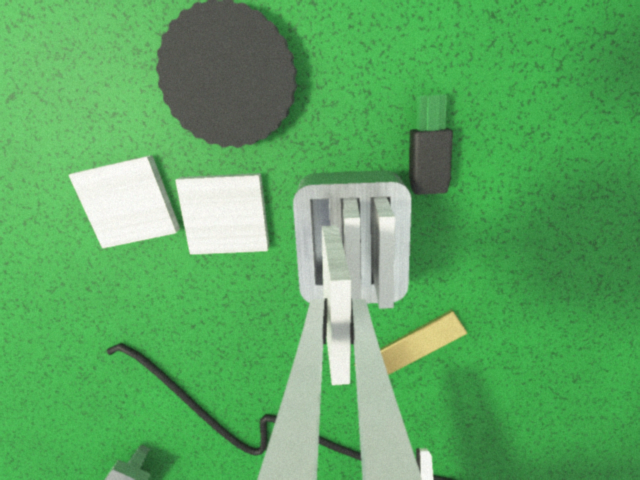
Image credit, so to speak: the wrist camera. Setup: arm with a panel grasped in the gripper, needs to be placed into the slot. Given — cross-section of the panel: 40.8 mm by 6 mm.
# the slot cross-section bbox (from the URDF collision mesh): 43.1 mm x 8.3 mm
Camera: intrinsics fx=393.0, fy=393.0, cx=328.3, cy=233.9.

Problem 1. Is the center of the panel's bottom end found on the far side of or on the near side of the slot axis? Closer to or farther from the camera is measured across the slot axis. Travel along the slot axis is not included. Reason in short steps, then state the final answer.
Leading end at x=330, y=271, slot at x=321, y=244
Gap along the axis ≈ 25.3 mm
Pushed straight in, it lands at x=331, y=247
Its miss has a component of 2.4 px to the far side
Scale that way ≈ 1.99 px/mm
Offset = 2.4 / 1.99 = 1.2 mm
Answer: Far side
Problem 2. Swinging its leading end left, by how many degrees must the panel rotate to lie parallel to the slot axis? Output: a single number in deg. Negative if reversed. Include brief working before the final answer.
Leading end at x=330, y=271
30 mm back along its center line: x=337, y=317
If it were straight, that would be at x=329, y=312
The difference has a component of 9.0 px right
At about 2.99 px/mm, that's 9.0 / 2.99 = 3.0 mm
Its rear end leans asin(3.0 / 30) = 6° that way, so its leading end points left
Answer: -6
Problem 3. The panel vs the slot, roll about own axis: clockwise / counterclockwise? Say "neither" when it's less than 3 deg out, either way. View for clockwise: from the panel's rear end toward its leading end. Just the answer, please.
neither
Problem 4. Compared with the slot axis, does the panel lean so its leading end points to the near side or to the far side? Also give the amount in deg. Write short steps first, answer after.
Leading end at x=330, y=271
30 mm back along its center line: x=337, y=317
If it were straight, that would be at x=329, y=312
The difference has a component of 5.0 px to the far side
At about 2.57 px/mm, that's 5.0 / 2.57 = 1.9 mm
Its rear end leans asin(1.9 / 30) = 4° that way, so its leading end points to the near side
Answer: Near side, 4 deg
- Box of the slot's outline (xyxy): [310, 199, 332, 285]
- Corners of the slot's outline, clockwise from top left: x=310, y=199, x=328, y=199, x=332, y=285, x=315, y=285
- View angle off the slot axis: 23 deg
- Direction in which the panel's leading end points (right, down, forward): [-0.08, -0.42, 0.90]
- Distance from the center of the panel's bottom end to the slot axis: 4.7 mm
